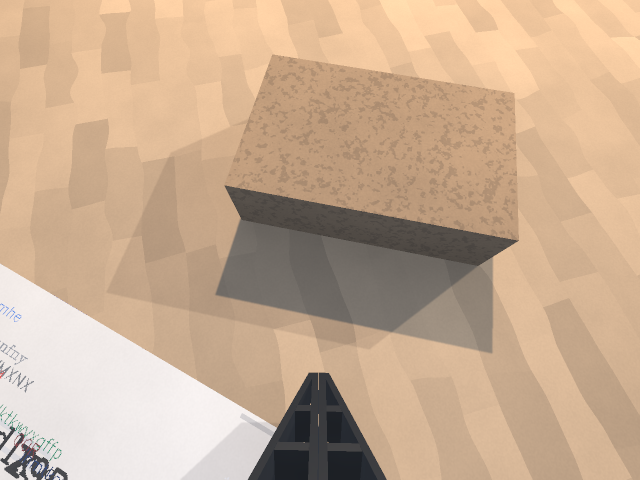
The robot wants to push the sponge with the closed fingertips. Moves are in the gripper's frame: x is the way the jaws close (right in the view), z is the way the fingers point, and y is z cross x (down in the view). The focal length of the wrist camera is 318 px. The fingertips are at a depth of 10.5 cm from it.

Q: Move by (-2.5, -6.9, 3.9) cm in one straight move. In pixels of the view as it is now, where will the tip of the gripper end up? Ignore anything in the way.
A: (256, 155)

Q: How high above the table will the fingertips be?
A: 2.7 cm

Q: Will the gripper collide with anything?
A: Yes.
